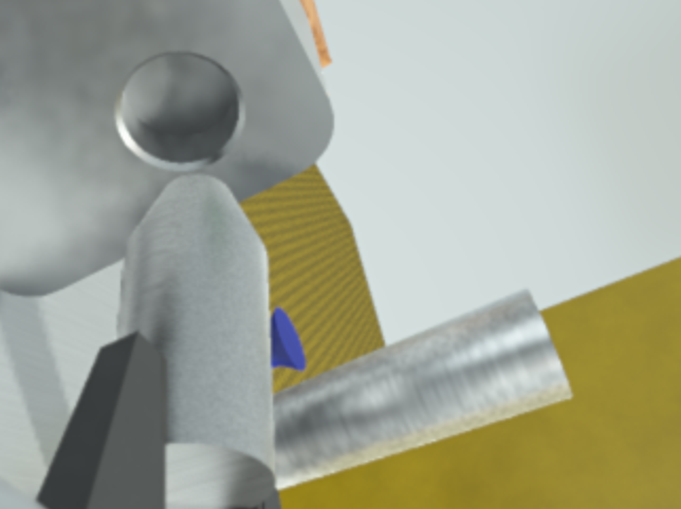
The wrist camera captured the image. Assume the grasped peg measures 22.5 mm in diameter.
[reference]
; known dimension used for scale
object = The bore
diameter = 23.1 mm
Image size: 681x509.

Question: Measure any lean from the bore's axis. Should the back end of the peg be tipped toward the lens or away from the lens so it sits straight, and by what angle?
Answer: Toward the lens, 9°
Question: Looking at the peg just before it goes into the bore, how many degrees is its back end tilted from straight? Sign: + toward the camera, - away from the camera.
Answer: -9°
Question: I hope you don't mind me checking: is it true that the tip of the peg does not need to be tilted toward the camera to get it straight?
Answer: Yes
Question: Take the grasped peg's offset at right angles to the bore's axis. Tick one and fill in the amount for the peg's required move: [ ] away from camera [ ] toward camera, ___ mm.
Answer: Away from camera, 1.5 mm
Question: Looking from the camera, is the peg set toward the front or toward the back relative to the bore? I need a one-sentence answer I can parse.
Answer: It is set toward the front.
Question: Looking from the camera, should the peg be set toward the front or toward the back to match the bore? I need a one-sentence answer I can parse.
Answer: It should be set toward the back.
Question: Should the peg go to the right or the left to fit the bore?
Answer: It should go to the left.
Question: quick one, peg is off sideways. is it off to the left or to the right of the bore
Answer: to the right
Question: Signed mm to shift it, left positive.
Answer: 2.7 mm
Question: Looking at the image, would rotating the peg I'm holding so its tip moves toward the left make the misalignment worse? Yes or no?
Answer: No
